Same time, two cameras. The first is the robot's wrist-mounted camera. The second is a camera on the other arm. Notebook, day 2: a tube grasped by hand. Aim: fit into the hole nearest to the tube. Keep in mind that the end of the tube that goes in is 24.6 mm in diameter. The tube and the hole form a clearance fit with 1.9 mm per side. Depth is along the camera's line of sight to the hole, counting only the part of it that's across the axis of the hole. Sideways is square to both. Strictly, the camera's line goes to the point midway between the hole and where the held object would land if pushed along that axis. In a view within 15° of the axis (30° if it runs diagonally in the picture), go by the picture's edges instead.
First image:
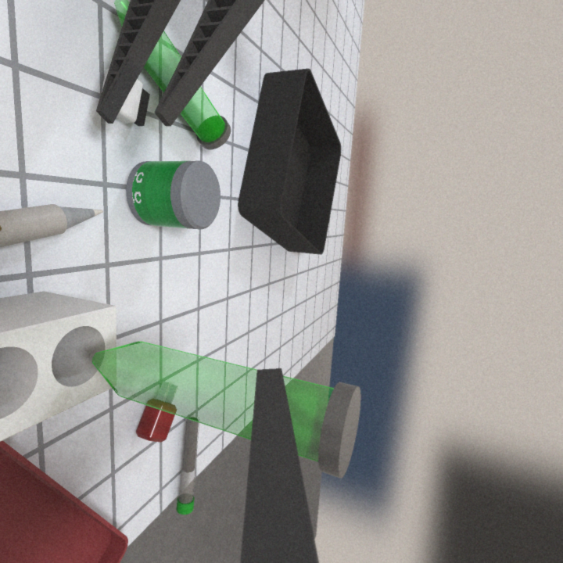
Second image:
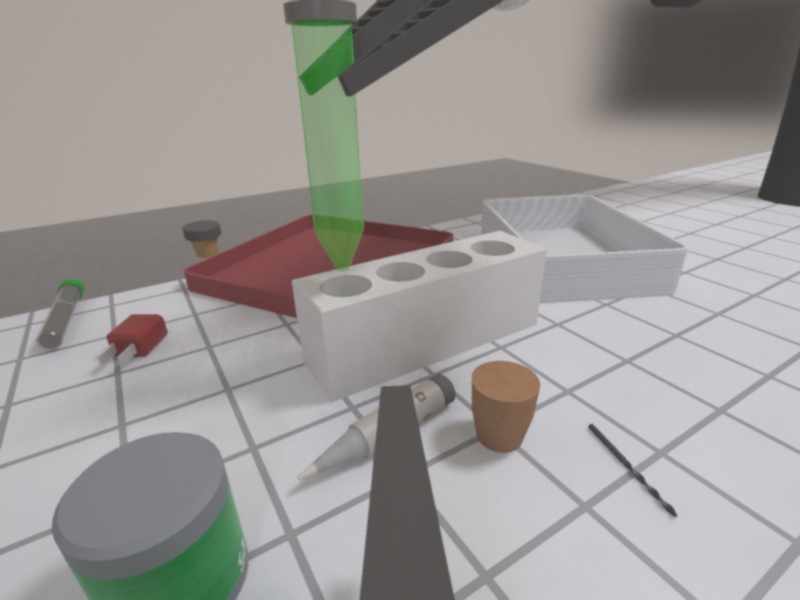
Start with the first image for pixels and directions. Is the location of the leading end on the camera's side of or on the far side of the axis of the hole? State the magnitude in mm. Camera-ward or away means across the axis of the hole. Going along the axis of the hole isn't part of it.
far side, 0.8 mm
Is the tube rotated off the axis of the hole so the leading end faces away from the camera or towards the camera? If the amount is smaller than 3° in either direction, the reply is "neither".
neither
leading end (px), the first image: [97, 358]
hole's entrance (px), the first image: [80, 356]
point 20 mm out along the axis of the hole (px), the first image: [111, 365]
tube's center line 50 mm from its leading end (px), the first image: [186, 384]
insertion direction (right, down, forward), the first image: [-0.91, -0.13, 0.40]
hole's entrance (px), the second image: [345, 285]
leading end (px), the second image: [342, 269]
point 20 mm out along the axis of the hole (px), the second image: [342, 250]
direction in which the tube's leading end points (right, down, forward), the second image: [0.02, 0.89, 0.46]
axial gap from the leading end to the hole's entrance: 9.9 mm
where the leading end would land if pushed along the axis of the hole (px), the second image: [344, 286]
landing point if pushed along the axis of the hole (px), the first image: [82, 354]
